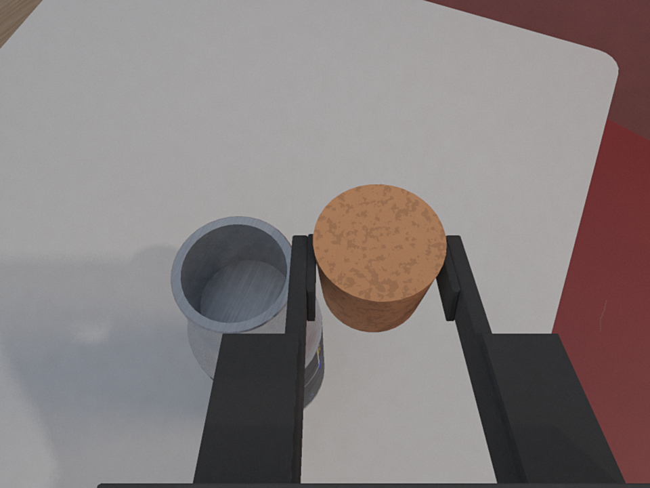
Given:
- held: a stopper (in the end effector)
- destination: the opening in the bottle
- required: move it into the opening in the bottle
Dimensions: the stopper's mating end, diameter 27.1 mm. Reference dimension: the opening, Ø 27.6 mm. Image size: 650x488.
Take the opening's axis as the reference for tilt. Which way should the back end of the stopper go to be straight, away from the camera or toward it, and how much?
Toward the camera, 2.7 degrees.

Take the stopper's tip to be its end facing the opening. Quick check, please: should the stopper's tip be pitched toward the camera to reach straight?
No

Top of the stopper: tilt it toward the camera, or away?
Toward

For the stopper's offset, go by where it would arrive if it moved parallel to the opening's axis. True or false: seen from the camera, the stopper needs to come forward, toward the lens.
False

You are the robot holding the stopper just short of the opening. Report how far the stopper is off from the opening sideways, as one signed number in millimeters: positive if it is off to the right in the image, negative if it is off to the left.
+34.4 mm

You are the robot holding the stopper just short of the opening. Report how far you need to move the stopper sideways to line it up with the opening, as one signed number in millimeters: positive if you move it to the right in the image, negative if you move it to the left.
-34.4 mm
